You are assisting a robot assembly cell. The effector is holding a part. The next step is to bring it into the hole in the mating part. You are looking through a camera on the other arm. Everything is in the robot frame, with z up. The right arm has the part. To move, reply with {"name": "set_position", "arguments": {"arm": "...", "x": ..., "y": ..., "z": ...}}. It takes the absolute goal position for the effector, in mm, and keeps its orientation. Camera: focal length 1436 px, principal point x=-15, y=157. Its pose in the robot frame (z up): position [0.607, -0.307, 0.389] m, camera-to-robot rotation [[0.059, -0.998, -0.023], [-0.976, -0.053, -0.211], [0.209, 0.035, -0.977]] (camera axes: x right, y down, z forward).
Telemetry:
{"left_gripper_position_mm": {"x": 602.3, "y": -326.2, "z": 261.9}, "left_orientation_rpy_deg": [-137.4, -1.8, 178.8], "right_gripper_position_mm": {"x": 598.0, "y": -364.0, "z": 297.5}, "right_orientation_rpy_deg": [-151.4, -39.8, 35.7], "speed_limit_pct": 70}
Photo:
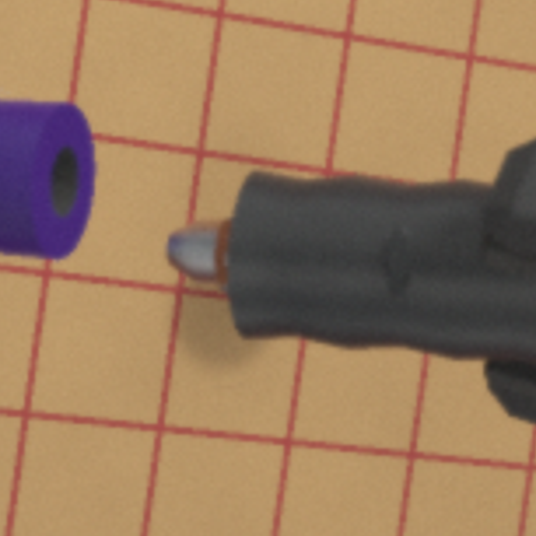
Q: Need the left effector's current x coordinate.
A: 602.3

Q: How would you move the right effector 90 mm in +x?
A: {"name": "set_position", "arguments": {"arm": "right", "x": 688.0, "y": -364.0, "z": 297.5}}

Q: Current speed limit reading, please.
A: 70%
